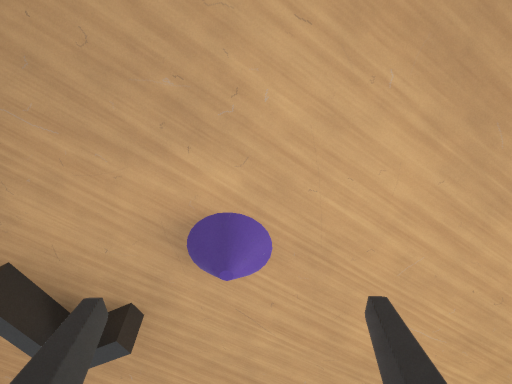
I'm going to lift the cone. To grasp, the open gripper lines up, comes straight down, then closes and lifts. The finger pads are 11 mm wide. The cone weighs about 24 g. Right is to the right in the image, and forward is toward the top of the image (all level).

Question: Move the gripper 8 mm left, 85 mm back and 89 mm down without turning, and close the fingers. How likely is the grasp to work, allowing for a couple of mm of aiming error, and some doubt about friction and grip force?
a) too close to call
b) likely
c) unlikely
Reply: c

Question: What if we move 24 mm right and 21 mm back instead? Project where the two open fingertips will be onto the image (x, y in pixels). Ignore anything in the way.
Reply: [176, 342] and [417, 342]

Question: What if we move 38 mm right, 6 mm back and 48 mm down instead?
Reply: [220, 236] and [415, 235]
